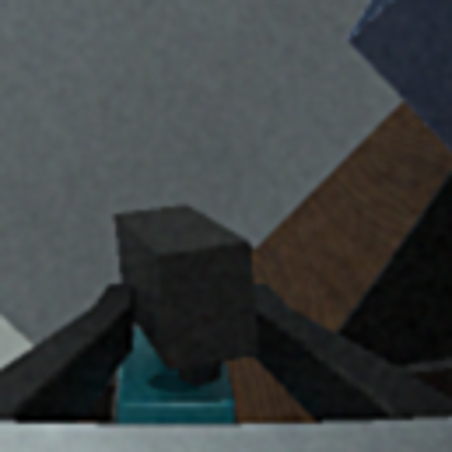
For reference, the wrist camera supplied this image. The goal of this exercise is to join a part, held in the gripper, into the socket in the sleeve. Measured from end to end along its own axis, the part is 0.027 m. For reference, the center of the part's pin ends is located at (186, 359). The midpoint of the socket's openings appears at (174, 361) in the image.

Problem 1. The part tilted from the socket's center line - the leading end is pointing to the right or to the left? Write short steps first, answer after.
Leading end at (186, 359)
20 mm back along its center line: (177, 259)
If it were straight, that would be at (187, 259)
The difference has a component of 9.5 px to the left
At about 5.28 px/mm, that's 9.5 / 5.28 = 1.8 mm
Its back end leans asin(1.8 / 20) = 5° that way, so its leading end points to the right
=> Right
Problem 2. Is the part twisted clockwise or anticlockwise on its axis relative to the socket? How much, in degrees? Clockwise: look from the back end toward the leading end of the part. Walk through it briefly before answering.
Across its leading end, its midline runs from (166, 362) to (205, 355)
Matched to the socket, that would run from (166, 360) to (206, 357)
So it's rolled about 12° anticlockwise
=> Anticlockwise, 12°
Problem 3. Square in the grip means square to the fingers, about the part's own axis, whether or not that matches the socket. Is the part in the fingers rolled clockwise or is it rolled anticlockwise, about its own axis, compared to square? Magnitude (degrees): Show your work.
Across its leading end, its midline runs from (166, 362) to (205, 355)
Square in the fingers, that would run from (166, 360) to (206, 357)
So it's rolled about 12° anticlockwise
=> Anticlockwise, 12°
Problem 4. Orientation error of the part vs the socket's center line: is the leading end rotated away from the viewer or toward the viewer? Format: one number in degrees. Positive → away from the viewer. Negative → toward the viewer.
0
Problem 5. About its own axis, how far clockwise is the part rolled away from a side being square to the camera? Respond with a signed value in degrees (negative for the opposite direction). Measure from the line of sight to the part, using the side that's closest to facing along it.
-12
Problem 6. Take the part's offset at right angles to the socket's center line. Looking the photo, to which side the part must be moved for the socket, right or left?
Left
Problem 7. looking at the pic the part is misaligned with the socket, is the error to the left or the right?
to the right
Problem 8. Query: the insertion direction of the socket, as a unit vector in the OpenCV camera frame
[0.00, 0.99, 0.16]
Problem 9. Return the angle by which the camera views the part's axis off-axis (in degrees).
70°
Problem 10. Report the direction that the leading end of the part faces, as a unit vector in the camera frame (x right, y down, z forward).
[0.09, 0.98, 0.16]
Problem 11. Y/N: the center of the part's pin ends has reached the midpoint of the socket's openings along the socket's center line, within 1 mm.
Yes
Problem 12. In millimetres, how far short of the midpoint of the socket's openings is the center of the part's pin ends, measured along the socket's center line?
0.9 mm
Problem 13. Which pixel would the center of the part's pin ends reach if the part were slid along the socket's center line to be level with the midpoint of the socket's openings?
(186, 363)
